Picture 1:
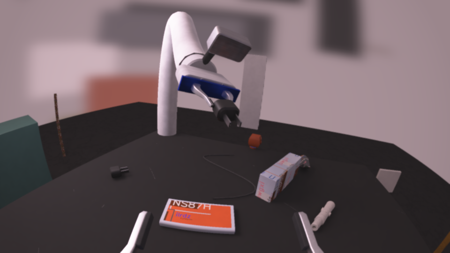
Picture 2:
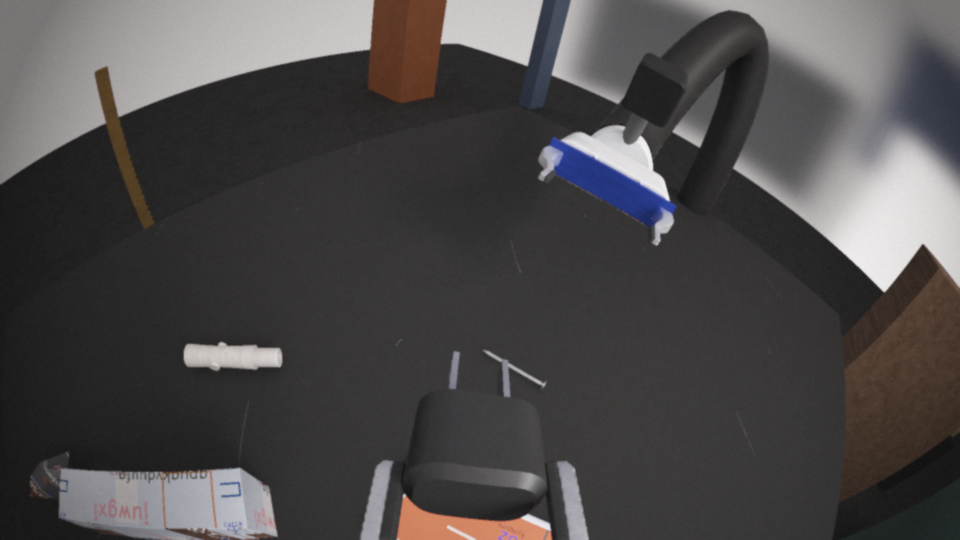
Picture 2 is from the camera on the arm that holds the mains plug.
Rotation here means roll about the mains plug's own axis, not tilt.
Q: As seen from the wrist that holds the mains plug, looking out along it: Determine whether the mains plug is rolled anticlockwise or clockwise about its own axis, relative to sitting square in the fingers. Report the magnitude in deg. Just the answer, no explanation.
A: clockwise, 11.3°
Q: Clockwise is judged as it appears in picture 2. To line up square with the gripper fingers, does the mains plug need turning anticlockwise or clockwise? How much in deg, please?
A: anticlockwise, 11.3°
